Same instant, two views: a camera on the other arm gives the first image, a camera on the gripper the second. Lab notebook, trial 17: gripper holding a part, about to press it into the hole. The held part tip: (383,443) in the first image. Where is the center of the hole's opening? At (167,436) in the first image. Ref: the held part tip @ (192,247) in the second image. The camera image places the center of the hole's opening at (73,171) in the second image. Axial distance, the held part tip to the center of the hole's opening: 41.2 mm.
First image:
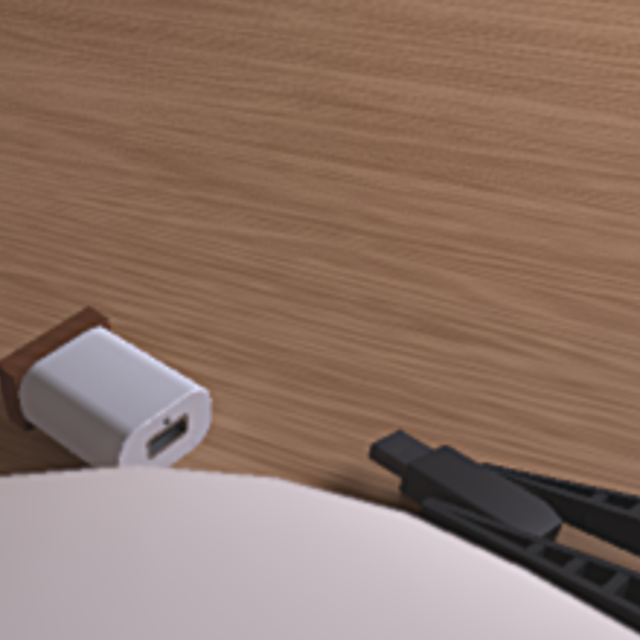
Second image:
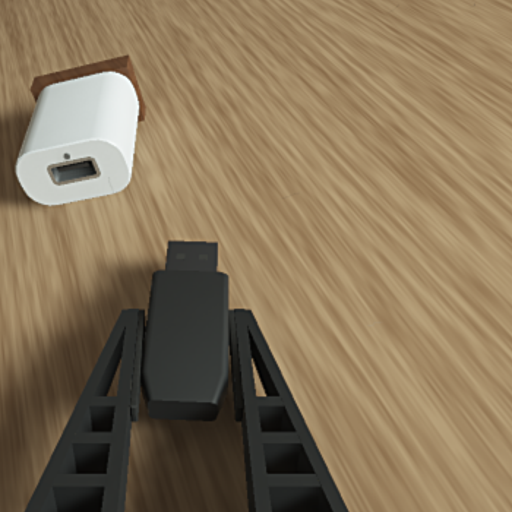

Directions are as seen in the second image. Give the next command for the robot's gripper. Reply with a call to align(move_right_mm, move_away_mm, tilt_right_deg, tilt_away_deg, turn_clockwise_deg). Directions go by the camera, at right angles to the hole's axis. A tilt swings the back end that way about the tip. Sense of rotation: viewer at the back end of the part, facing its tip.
align(-33.5, 12.2, 2, -1, -14)

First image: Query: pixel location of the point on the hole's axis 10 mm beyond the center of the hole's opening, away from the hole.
(195,454)

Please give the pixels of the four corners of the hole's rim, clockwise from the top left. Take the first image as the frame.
(149,441), (184,416), (186,431), (150,456)

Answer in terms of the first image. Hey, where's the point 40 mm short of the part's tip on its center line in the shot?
(520,527)

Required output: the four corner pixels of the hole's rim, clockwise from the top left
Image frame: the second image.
(50,168), (91,159), (97,174), (56,182)

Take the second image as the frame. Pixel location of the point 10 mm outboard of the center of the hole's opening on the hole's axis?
(69,191)

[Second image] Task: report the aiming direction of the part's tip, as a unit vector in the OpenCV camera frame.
[0.05, -0.72, 0.69]

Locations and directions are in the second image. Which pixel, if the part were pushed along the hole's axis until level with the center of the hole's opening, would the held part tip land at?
(192,151)

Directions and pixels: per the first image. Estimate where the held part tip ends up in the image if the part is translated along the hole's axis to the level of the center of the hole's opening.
(261,374)
